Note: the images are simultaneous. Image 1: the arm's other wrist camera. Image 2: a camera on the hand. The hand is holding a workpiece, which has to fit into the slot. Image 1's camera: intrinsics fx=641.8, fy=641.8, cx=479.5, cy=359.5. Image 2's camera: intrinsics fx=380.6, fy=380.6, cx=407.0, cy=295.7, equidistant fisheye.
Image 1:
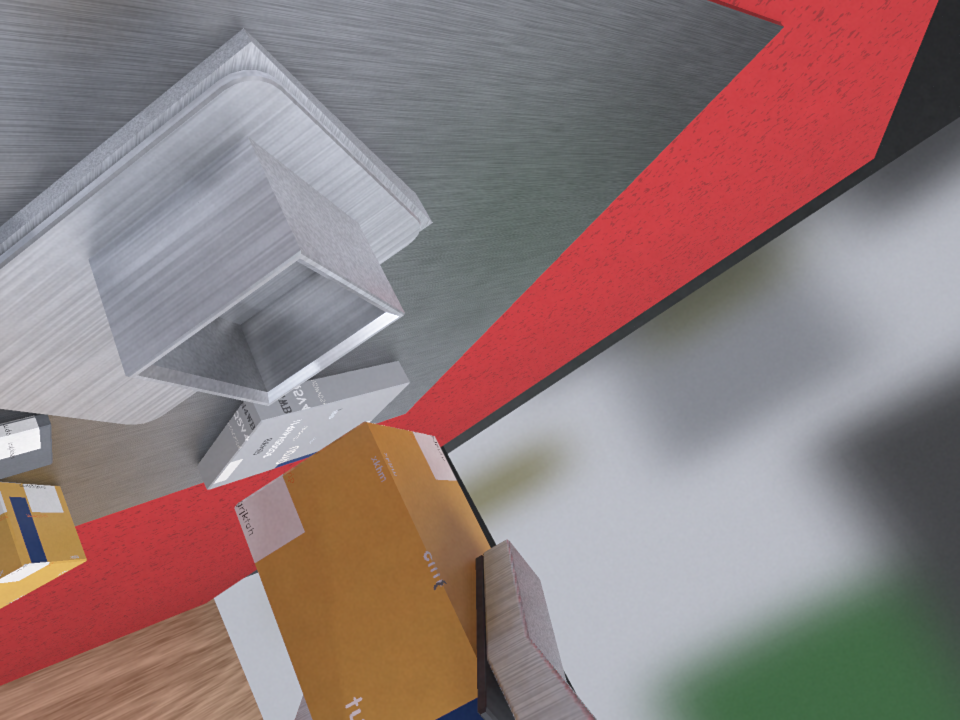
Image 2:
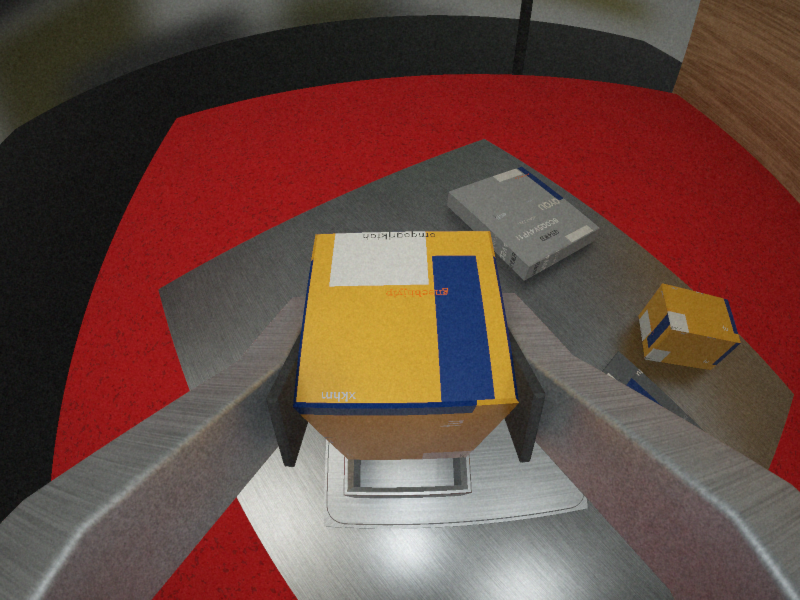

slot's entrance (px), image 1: (282, 342)
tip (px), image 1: (342, 466)
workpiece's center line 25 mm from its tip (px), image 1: (389, 573)
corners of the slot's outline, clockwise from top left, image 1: (151, 371), (298, 267), (389, 318), (270, 398)
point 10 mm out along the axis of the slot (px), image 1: (297, 378)
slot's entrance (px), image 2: (406, 434)
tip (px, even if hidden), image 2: (405, 404)
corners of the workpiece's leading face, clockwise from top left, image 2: (354, 355), (456, 353), (463, 455), (350, 457)
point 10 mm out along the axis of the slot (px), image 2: (406, 429)
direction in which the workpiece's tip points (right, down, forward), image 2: [0.00, 0.53, 0.85]
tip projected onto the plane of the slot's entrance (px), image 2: (406, 427)
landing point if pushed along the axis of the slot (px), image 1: (289, 345)
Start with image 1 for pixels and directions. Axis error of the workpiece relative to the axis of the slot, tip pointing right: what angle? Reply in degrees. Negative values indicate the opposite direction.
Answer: 0
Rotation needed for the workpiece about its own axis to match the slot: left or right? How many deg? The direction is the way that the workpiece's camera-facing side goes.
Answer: 0°
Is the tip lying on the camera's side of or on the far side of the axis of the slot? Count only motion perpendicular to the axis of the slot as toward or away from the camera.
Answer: far side
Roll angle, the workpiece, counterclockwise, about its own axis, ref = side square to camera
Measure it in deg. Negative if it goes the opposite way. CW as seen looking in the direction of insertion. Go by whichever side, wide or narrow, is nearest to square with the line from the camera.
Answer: 27
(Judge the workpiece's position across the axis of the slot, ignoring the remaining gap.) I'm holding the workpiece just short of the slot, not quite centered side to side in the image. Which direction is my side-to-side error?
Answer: Rightward.
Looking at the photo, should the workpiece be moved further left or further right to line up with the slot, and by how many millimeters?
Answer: Further left, 1.4 mm
